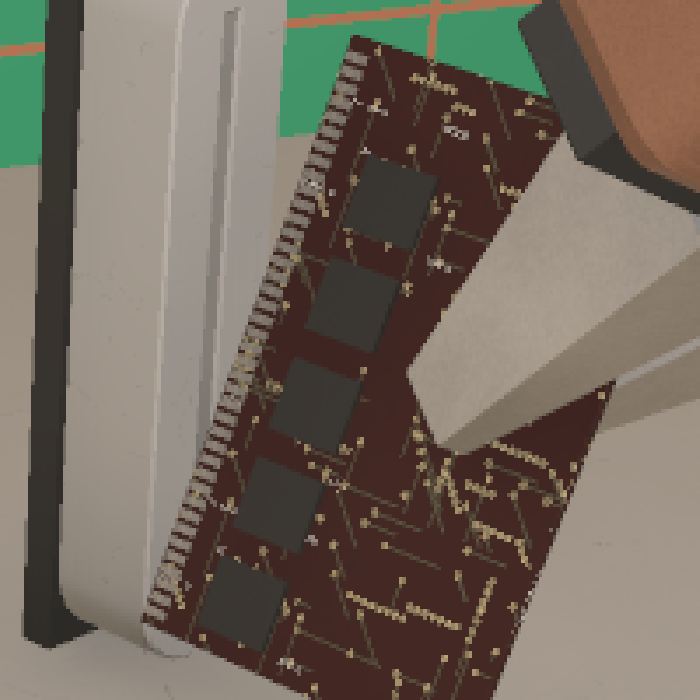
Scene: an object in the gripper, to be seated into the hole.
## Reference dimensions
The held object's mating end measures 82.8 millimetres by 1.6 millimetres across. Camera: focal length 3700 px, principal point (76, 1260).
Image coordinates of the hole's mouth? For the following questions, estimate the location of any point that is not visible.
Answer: (212, 323)
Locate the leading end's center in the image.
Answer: (246, 334)
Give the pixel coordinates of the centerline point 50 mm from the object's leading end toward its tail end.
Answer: (537, 448)
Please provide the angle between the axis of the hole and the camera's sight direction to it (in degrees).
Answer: 53°
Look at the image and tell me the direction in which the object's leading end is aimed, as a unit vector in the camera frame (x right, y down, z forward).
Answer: [-0.73, -0.43, 0.53]
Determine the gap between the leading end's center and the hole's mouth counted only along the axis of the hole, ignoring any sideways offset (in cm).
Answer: 0.29 cm
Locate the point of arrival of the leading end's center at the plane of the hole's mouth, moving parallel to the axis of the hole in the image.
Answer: (230, 328)
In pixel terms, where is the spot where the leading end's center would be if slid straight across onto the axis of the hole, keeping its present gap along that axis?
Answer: (229, 329)
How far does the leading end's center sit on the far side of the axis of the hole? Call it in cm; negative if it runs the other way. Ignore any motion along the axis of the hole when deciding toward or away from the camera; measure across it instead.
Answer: 0.42
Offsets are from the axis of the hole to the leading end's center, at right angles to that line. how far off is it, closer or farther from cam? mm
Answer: farther, 4.2 mm
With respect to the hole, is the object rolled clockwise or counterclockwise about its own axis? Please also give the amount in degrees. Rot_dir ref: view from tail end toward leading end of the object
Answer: clockwise, 26°
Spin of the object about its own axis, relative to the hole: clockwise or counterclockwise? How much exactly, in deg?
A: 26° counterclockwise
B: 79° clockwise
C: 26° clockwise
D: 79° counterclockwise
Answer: C
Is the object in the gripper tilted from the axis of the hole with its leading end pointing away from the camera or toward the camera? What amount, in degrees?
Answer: toward, 1°
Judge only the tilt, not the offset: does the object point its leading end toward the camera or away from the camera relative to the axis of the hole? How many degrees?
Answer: toward, 1°
